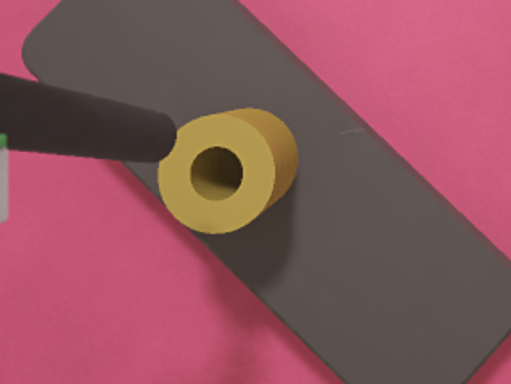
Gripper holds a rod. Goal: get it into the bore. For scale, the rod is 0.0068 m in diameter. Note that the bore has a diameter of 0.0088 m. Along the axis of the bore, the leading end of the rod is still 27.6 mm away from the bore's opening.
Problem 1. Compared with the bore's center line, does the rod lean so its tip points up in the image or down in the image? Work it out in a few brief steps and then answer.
Tip at (153, 137)
30 mm back along its center line: (11, 113)
If it were straight, that would be at (35, 165)
The difference has a component of 57.5 px up in the image
At about 10.75 px/mm, that's 57.5 / 10.75 = 5.3 mm
Its back end leans asin(5.3 / 30) = 10° that way, so its tip points down in the image
Final answer: down
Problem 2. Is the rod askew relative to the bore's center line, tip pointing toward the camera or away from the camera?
toward
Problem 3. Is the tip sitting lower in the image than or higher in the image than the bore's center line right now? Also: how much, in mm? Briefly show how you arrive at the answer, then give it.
Tip at (153, 137), bore at (216, 173)
Gap along the axis ≈ 27.6 mm
Pushed straight in, it lands at (214, 122)
Its miss has a component of 48.6 px up in the image
Scale that way ≈ 6.1 px/mm
Offset = 48.6 / 6.1 = 8.0 mm
Final answer: 8.0 mm higher
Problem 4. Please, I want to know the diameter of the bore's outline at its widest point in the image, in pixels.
55
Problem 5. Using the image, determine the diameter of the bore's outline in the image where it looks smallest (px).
53
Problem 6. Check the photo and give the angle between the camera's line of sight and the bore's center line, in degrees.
17
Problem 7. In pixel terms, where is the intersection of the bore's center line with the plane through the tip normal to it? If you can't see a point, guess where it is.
(155, 202)
